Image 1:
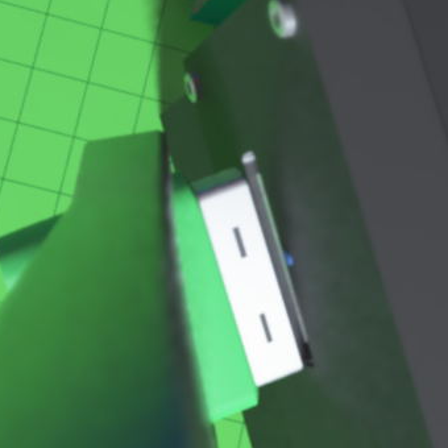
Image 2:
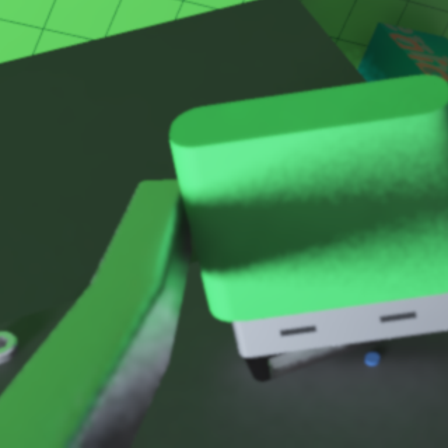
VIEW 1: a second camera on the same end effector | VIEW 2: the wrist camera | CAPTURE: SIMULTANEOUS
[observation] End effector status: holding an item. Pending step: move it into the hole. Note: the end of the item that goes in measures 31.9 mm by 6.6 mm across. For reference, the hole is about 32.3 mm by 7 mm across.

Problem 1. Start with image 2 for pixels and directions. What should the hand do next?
Swing the item's back end 6 deg to the right and 3 deg nearer to the camera, pivoting on its leading end. Twist it 22 deg anticlockwise, as seen from its back end. Shift the item 2 mm further from the camera. Then slide it straight in.
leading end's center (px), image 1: (269, 268)
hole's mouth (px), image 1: (277, 258)
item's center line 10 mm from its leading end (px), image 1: (206, 292)
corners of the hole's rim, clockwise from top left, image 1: (241, 155), (252, 150), (315, 368), (301, 365)
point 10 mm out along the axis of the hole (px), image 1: (214, 277)
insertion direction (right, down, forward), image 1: [0.95, -0.23, 0.23]
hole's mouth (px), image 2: (354, 330)
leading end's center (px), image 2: (351, 328)
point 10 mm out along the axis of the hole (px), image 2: (351, 276)
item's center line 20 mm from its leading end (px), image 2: (329, 213)
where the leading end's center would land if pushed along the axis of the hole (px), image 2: (352, 338)
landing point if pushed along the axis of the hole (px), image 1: (281, 264)
